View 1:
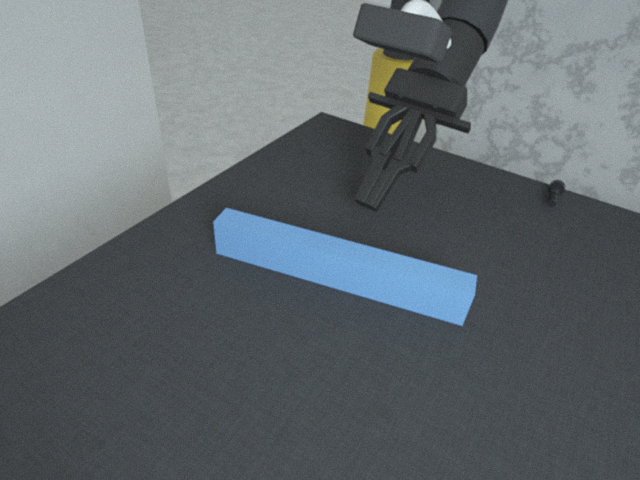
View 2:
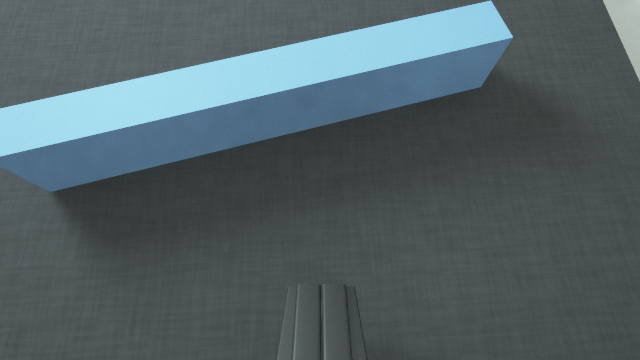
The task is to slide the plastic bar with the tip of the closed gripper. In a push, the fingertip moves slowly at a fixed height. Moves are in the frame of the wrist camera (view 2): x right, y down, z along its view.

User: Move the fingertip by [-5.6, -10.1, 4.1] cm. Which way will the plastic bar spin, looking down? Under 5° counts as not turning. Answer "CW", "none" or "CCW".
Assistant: CW

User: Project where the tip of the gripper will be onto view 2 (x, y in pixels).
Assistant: [194, 39]

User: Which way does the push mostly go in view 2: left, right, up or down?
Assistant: up
